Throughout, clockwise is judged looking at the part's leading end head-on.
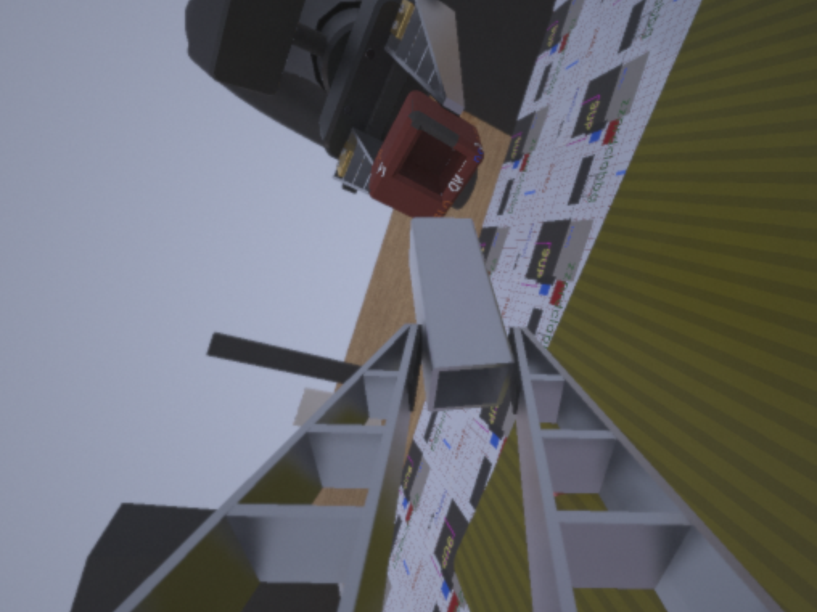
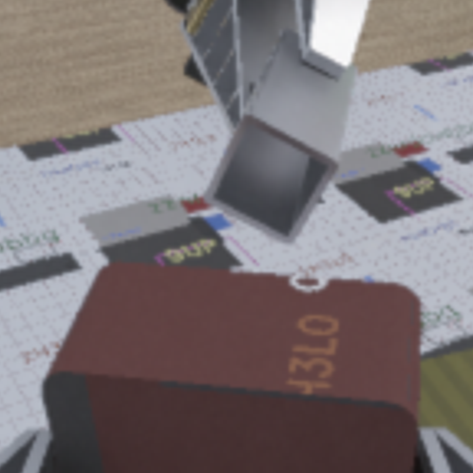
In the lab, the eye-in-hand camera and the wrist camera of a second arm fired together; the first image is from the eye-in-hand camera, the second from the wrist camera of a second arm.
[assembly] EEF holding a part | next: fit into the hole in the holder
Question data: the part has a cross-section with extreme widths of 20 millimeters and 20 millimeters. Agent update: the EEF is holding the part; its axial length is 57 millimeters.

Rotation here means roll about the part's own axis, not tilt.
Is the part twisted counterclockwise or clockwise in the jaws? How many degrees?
Counterclockwise, 7°
